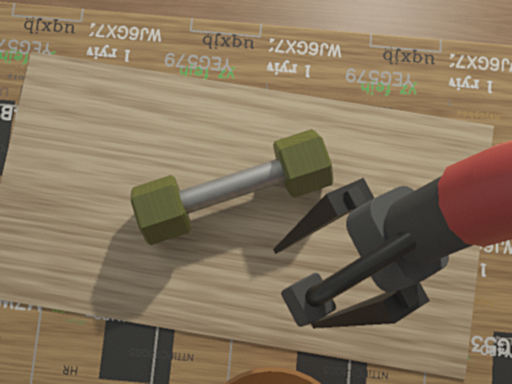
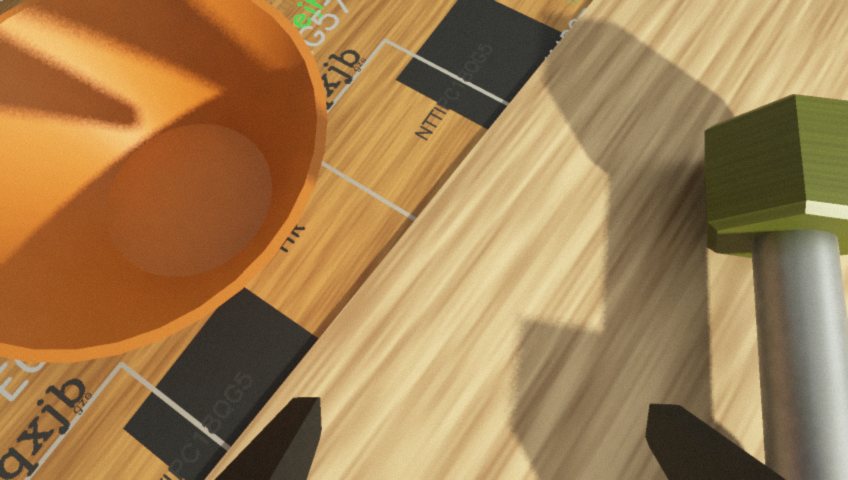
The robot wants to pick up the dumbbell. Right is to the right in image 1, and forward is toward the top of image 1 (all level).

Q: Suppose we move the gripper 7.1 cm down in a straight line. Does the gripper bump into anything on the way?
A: No
